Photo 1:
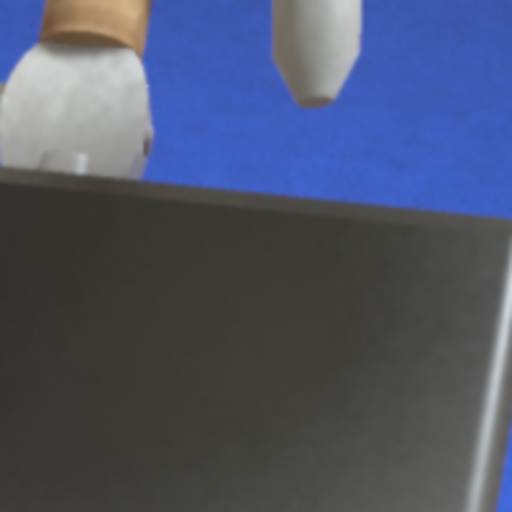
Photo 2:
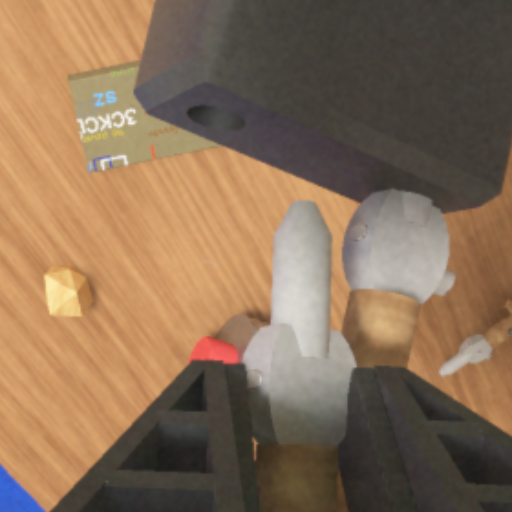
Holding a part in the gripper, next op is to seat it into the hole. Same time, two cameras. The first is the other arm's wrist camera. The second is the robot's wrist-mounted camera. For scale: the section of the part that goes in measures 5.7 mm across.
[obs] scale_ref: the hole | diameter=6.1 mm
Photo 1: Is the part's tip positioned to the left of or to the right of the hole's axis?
left
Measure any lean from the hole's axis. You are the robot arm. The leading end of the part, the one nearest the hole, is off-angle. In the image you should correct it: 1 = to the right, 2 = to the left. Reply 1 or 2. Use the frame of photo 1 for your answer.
2
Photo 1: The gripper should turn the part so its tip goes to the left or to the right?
So the tip goes to the left.
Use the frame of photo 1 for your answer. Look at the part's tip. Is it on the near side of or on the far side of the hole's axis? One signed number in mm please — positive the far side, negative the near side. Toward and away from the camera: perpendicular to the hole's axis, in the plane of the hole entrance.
-6.0
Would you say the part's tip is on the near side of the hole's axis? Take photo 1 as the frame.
yes
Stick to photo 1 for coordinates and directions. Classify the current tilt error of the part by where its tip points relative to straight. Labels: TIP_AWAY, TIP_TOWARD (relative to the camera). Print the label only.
TIP_AWAY
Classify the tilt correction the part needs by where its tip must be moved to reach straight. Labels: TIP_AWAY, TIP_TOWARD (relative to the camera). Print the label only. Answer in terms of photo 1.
TIP_TOWARD
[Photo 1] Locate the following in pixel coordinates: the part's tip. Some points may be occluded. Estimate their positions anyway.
[315, 102]
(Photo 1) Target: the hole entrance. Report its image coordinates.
[419, 244]
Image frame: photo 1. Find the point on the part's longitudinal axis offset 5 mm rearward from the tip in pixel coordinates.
[316, 27]
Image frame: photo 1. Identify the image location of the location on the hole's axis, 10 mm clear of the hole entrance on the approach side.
[443, 106]
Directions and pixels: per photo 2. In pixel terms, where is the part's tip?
[303, 203]
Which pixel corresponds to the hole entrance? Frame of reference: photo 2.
[216, 118]
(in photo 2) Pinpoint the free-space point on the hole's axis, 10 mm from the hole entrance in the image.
[193, 213]
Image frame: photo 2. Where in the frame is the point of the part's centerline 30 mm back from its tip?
[295, 509]
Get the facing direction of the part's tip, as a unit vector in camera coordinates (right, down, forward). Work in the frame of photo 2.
[0.04, -1.00, 0.07]
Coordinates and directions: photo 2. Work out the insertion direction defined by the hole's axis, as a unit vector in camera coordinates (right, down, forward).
[0.23, -0.97, 0.06]
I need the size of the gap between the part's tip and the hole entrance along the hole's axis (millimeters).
6.9 mm
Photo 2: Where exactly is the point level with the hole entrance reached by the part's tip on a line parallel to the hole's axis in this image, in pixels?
[318, 136]
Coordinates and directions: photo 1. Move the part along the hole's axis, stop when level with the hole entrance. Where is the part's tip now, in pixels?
[297, 202]
